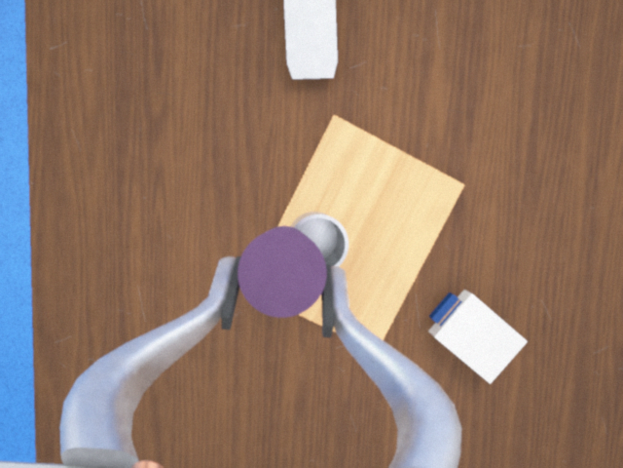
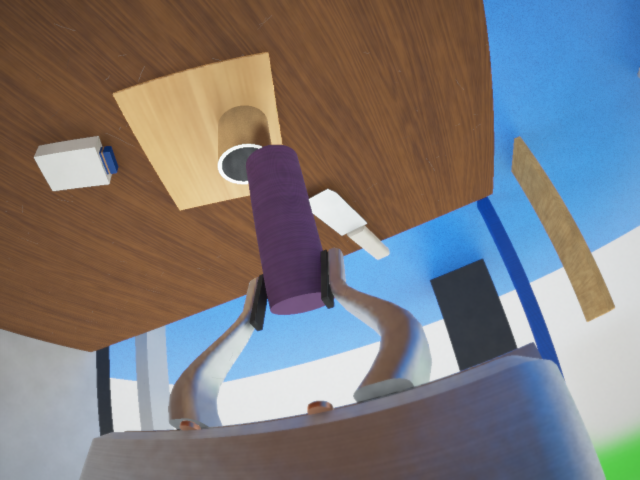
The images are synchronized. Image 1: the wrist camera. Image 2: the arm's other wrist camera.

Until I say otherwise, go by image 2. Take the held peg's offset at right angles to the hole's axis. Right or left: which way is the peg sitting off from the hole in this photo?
right
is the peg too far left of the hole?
no
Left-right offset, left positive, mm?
-12 mm
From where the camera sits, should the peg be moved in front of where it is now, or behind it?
behind
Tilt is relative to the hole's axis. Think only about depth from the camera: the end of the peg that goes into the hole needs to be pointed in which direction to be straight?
Away from the camera
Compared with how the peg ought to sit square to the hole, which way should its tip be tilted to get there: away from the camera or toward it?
Away from the camera
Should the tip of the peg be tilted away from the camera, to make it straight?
Yes
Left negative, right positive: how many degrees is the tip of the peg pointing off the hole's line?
-2°
